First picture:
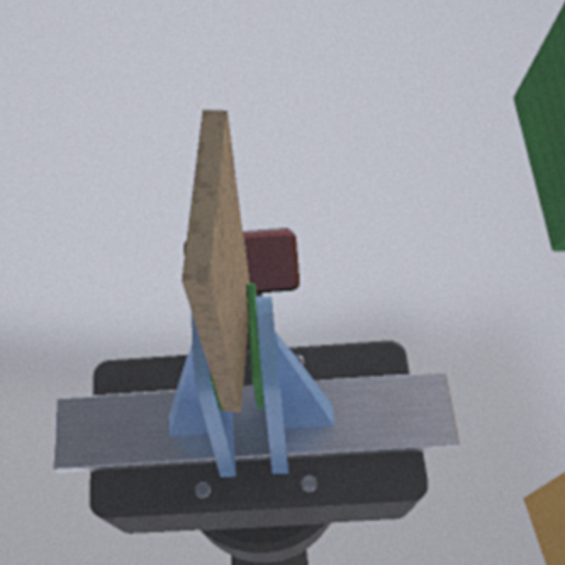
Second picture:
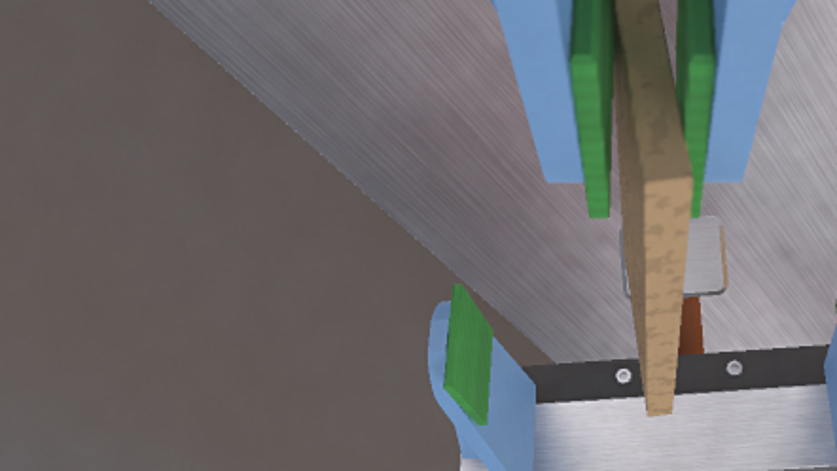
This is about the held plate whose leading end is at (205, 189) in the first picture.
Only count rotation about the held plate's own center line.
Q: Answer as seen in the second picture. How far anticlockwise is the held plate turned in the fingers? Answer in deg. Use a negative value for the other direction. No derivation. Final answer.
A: 8
